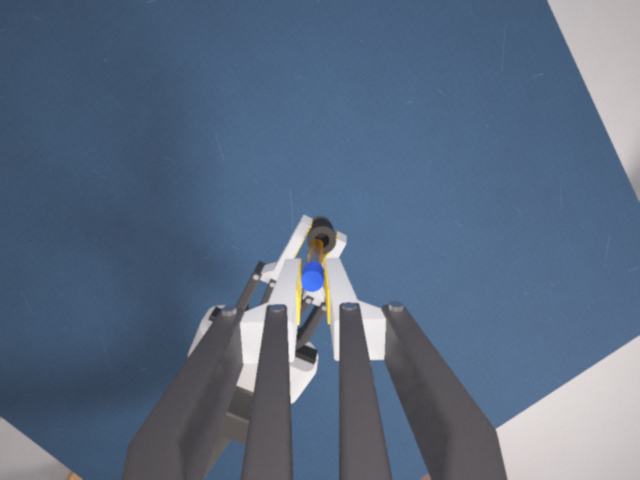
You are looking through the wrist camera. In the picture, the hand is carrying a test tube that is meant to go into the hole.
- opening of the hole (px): [322, 240]
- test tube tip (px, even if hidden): [316, 244]
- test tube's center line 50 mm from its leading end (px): [313, 269]
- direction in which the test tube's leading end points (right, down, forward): [0.02, -0.24, 0.97]
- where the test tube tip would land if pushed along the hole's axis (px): [316, 242]
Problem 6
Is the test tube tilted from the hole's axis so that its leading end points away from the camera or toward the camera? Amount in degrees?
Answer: away, 1 degree
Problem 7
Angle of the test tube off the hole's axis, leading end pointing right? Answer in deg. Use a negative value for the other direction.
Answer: 3
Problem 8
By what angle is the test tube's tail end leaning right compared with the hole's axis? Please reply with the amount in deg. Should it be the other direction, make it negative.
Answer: -3
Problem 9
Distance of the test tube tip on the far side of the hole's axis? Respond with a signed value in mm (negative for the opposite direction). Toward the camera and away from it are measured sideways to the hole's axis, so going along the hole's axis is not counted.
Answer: 0.7
